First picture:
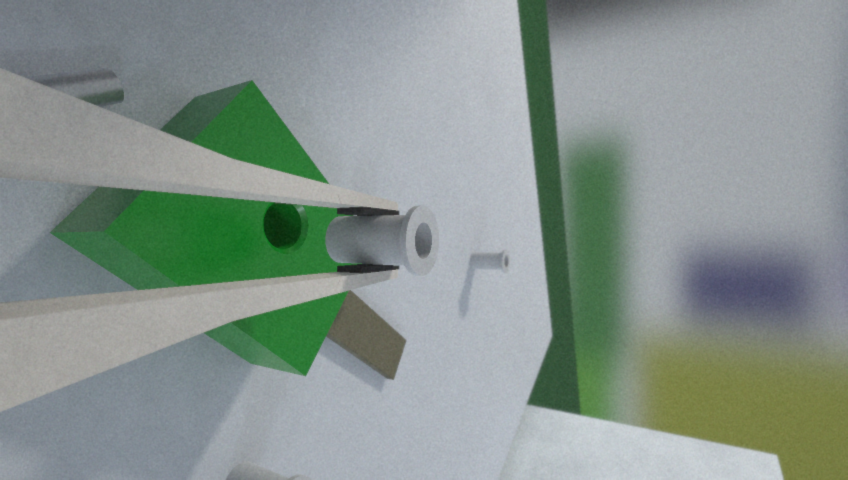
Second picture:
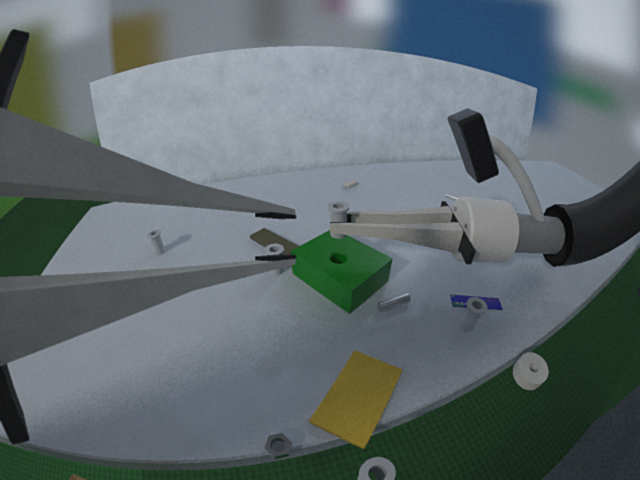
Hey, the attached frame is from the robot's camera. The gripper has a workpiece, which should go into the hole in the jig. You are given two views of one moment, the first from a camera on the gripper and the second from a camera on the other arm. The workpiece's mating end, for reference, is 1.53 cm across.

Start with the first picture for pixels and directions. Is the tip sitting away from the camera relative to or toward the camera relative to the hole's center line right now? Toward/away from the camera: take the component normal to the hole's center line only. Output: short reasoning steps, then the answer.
The first picture: tip at [341, 239], hole at [286, 224]
The second picture: tip at [338, 234], hole at [338, 257]
Let g be the gap along the axis, d the offset away from the first picture's camera, and s the offset downward in the first picture
s ≈ 5.2 mm
In the first picture it looks 16.8 mm out along the axis: 0.66 g + 0.75 d - 0.02 s = 16.8
In the second picture it looks -1.2 mm across the axis (right is positive): -1.0 d - 0.01 s = -1.2
Solving: g = 24.3 mm, d = 1.1 mm
Answer: away

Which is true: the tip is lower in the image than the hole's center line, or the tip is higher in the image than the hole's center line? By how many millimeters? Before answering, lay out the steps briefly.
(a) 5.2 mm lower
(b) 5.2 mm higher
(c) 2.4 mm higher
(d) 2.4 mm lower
Tip at [341, 239], hole at [286, 224]
Gap along the axis ≈ 24.1 mm
Pushed straight in, it lands at [289, 239]
Its miss has a component of 14.6 px down in the image
Scale that way ≈ 2.81 px/mm
Offset = 14.6 / 2.81 = 5.2 mm
Answer: a

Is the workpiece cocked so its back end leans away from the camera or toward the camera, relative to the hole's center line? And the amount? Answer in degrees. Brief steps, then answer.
If it were straight, the workpiece would be seen about 49° from end-on
It's seen about 51° from end-on
Its back end leans 51 - 49 = 2° away from the camera, so its tip points toward the camera
Answer: away, 2 degrees

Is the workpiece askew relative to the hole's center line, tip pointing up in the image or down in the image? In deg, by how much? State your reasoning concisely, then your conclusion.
Tip at [341, 239]
30 mm back along its center line: [421, 240]
If it were straight, that would be at [419, 239]
The difference has a component of 1.3 px down in the image
At about 3.41 px/mm, that's 1.3 / 3.41 = 0.4 mm
Its back end leans asin(0.4 / 30) = 1° that way, so its tip points up in the image
Answer: up, 1 degree
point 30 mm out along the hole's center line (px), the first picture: [352, 223]
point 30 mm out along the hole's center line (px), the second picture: [339, 232]
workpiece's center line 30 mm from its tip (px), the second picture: [338, 206]
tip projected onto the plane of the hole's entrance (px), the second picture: [337, 254]
